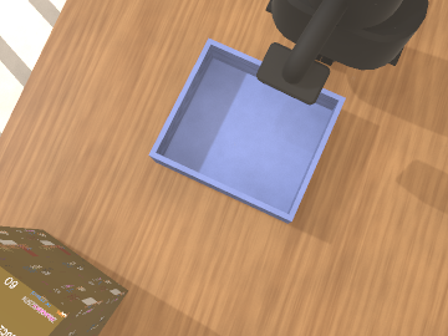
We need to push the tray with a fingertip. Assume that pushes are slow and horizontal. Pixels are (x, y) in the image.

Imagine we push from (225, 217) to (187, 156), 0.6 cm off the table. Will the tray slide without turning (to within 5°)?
No.
